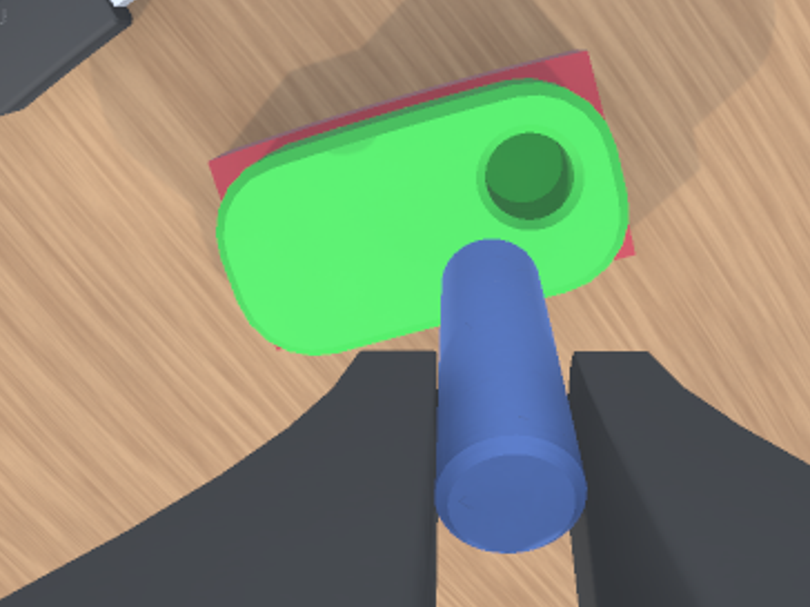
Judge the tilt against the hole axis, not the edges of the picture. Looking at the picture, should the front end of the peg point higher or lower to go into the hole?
lower
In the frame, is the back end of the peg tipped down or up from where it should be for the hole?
down
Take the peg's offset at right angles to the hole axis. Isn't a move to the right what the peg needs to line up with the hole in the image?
Yes
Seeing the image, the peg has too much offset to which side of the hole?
The left
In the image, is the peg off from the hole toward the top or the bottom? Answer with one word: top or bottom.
bottom
